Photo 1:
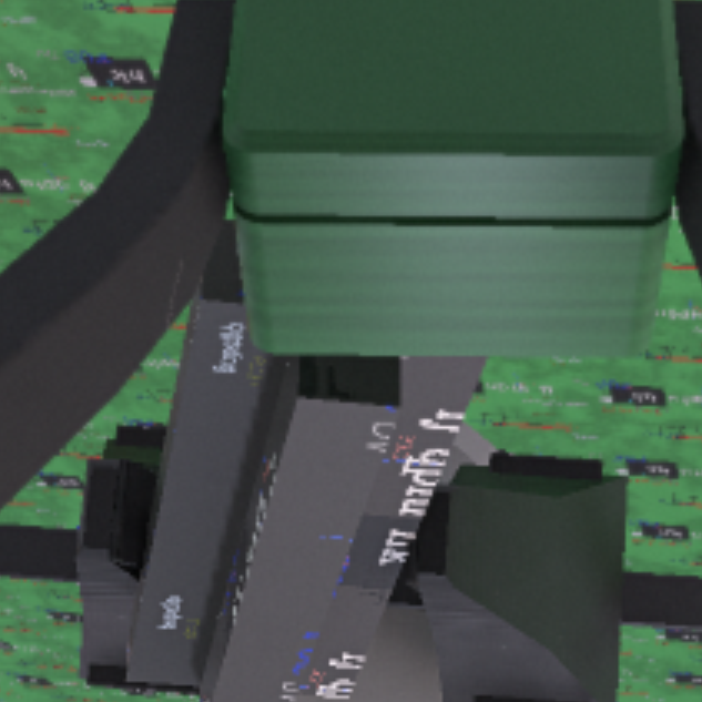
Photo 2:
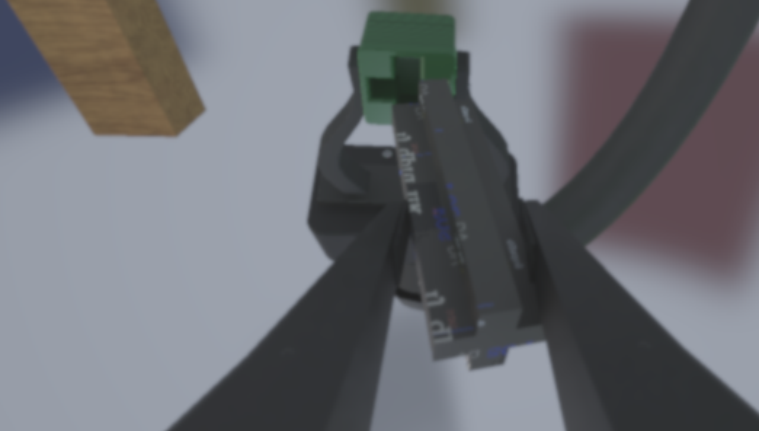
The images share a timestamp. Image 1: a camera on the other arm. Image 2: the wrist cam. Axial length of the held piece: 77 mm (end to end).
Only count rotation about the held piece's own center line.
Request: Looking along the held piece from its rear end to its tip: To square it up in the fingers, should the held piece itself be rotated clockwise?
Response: No

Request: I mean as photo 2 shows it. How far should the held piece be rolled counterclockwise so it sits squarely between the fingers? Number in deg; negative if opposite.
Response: 5

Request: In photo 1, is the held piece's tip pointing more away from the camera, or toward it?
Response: Toward
